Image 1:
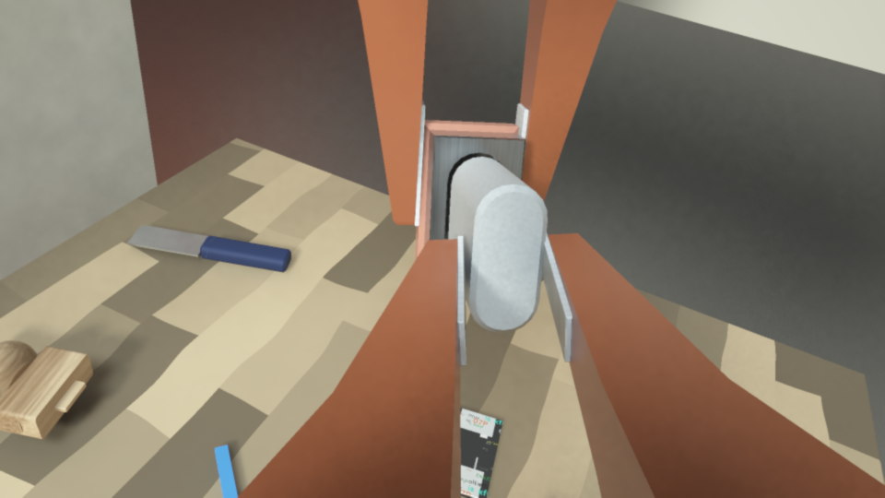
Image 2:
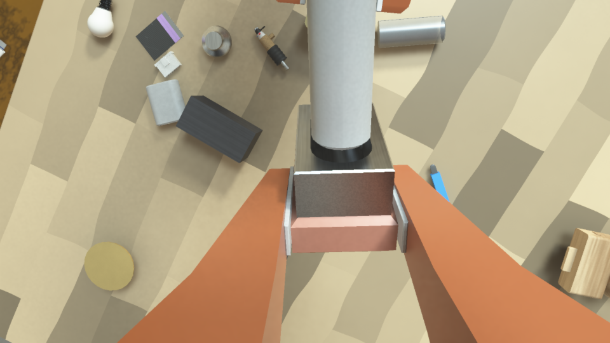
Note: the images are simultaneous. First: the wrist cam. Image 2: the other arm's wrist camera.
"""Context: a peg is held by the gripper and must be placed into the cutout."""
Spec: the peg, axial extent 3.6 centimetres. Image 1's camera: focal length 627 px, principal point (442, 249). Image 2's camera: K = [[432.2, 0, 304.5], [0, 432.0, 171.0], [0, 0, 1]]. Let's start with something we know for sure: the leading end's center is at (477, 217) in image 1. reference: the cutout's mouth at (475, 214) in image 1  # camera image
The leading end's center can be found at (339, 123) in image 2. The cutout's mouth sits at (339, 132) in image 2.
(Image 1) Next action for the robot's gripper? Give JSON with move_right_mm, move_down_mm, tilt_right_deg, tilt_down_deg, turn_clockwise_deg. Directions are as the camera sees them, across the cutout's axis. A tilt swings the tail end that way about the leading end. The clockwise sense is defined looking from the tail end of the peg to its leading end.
{"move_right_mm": -0.1, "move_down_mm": 0.0, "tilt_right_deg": 0, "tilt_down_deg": 0, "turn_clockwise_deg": 0}

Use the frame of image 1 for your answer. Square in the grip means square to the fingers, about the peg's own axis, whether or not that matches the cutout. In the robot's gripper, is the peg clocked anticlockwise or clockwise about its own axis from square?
Clockwise
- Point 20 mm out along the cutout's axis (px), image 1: (490, 237)
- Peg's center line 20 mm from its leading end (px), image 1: (493, 240)
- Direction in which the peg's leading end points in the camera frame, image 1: [-0.12, -0.29, 0.95]
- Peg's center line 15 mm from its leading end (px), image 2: (339, 66)
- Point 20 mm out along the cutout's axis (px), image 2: (339, 55)
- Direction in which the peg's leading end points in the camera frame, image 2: [0.04, 0.85, 0.53]
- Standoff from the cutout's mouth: 2.4 mm
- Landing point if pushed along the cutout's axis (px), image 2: (339, 132)
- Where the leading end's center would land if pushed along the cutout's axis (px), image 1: (475, 215)
